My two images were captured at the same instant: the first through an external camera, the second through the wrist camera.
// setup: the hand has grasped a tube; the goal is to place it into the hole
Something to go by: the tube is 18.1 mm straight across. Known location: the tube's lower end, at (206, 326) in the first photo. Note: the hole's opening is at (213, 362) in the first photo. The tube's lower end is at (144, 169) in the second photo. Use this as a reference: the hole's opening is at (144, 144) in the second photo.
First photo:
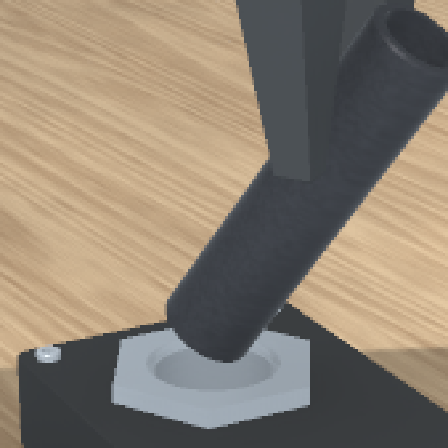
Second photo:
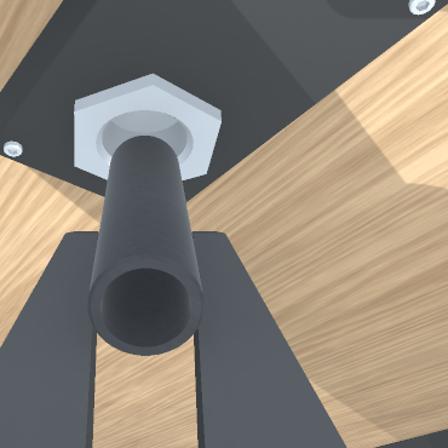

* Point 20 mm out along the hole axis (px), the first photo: (213, 263)
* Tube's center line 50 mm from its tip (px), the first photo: (350, 132)
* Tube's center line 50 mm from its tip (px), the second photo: (145, 250)
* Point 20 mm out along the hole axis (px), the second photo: (144, 207)
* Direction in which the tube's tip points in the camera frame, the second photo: [0.00, -0.42, 0.91]
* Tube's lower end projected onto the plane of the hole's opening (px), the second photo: (144, 148)
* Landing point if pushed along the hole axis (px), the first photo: (206, 360)

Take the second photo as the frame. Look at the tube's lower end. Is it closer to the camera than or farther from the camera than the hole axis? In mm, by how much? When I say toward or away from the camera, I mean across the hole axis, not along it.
Farther, 1 mm

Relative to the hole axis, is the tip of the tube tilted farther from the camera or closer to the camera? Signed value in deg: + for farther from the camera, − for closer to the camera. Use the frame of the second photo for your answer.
+34

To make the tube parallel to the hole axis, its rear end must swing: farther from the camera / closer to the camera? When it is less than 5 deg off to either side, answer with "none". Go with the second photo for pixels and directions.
Farther

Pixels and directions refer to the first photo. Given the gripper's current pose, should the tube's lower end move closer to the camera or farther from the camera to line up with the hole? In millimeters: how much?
Closer, 1 mm

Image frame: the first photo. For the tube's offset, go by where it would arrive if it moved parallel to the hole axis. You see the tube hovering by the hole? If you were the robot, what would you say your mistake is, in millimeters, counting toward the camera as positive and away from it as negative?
-1 mm

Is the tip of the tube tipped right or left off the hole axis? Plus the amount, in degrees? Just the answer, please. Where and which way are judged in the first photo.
Left, 30 deg

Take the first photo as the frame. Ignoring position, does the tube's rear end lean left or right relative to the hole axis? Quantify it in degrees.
Right, 30 deg
